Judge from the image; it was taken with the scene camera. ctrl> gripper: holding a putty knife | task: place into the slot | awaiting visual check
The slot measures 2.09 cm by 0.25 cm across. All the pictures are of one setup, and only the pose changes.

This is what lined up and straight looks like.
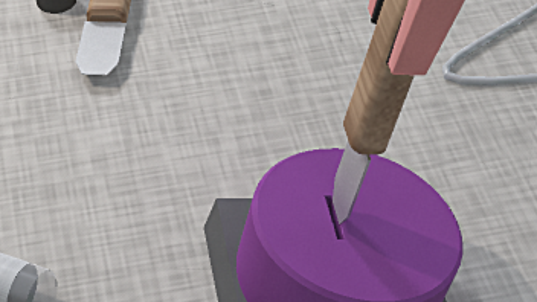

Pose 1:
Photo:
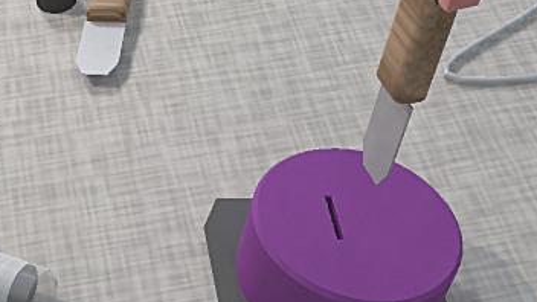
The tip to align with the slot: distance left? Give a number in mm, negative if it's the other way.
6.4

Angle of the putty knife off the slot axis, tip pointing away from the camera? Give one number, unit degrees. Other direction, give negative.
-4

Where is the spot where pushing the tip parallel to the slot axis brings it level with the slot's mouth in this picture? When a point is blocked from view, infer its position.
x=352, y=222

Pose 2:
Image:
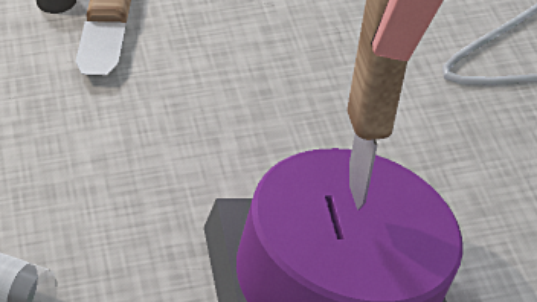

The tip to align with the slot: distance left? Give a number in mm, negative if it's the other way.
4.2

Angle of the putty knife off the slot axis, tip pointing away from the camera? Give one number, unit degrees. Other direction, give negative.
4

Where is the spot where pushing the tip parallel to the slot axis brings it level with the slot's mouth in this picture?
x=347, y=217

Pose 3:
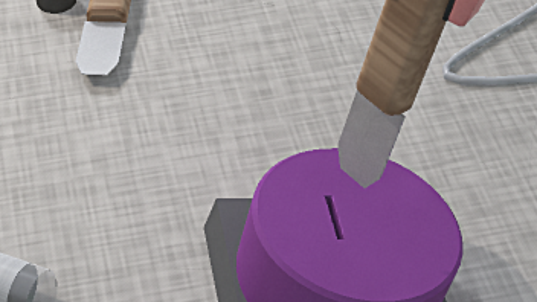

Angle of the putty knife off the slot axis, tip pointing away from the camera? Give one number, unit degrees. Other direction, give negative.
1

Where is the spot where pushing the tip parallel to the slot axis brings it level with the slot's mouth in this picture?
x=333, y=230

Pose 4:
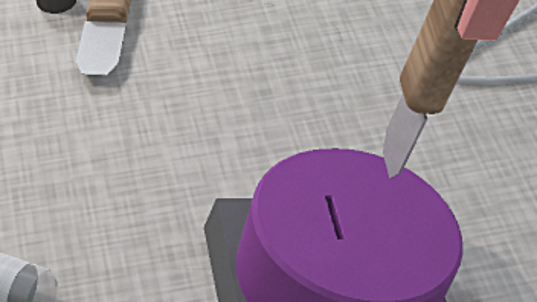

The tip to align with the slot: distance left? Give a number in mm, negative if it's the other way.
10.7

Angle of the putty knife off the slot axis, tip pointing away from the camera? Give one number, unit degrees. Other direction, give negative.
7

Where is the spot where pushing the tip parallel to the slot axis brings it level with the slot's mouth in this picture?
x=367, y=215
